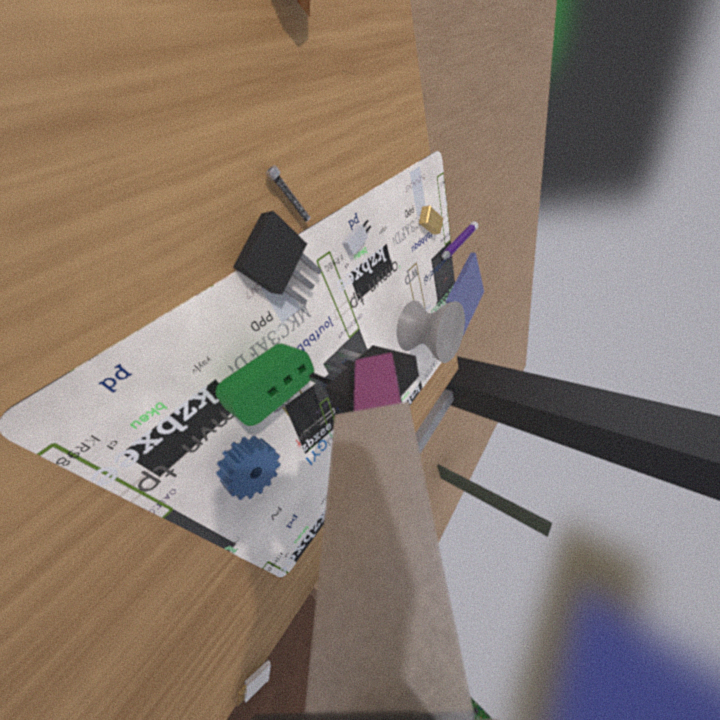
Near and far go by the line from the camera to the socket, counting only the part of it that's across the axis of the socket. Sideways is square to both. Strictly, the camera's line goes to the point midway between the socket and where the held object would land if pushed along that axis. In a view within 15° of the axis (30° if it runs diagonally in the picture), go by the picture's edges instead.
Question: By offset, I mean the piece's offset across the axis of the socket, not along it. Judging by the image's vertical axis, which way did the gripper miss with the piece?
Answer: Up
